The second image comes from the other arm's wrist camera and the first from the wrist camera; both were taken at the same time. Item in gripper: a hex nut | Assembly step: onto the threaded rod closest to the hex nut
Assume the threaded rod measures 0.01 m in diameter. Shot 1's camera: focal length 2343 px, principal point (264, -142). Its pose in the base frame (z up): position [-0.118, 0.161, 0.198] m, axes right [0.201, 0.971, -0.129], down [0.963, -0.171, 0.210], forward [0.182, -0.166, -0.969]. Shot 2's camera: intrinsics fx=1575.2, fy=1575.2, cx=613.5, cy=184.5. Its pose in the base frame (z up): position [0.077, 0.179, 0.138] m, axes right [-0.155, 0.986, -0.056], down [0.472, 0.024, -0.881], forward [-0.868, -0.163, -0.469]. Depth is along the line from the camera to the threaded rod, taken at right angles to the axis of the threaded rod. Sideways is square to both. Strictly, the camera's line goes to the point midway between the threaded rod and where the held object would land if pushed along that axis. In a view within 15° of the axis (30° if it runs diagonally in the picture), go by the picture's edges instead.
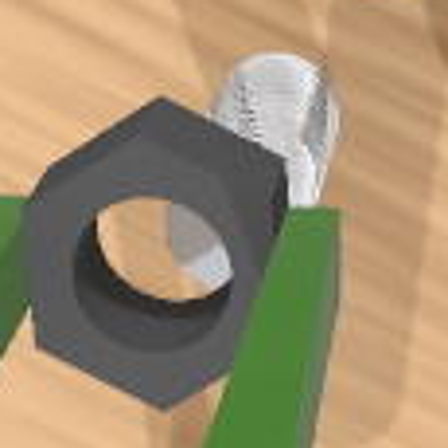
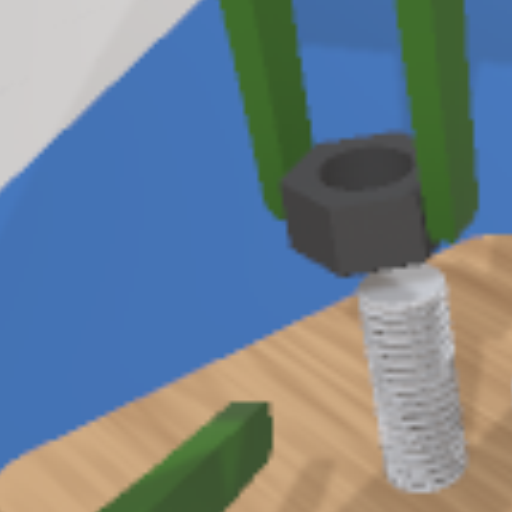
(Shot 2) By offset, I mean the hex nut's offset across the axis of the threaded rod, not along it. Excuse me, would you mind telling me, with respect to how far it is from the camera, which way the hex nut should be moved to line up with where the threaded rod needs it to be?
Nearer the camera
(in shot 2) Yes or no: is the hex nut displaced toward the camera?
No
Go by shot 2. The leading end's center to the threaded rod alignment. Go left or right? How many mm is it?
right, 2.0 mm
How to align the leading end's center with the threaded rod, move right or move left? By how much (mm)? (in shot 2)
right, 2.0 mm
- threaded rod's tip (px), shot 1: (233, 228)
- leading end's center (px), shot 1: (173, 227)
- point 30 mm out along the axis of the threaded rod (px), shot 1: (157, 423)
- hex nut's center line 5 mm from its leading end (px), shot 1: (160, 255)
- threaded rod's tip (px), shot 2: (400, 282)
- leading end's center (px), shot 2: (375, 236)
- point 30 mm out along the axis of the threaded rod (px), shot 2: (365, 30)
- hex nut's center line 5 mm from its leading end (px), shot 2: (369, 196)
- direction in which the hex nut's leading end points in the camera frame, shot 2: [0.05, 0.88, 0.47]
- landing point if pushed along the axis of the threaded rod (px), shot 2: (380, 271)
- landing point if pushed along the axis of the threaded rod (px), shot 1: (183, 203)
